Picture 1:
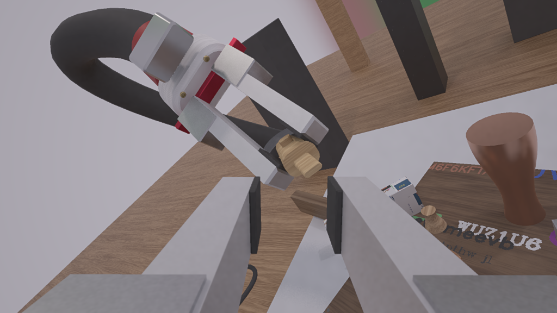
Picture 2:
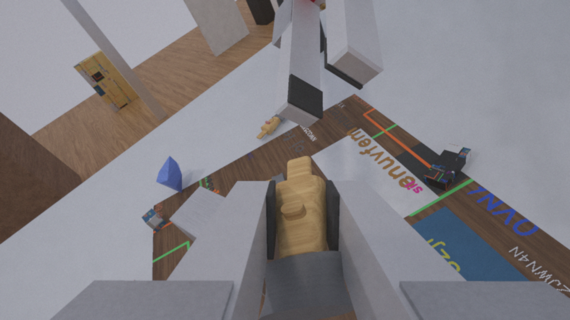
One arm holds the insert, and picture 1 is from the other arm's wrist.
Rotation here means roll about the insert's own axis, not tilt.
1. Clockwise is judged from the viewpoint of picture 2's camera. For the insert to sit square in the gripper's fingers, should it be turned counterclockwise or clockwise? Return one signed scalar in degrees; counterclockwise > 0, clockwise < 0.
-19.5
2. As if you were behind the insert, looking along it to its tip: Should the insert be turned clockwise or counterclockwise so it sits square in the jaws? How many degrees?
Clockwise, 19.5°
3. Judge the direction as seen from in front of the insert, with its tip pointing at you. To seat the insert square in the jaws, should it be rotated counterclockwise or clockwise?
Counterclockwise
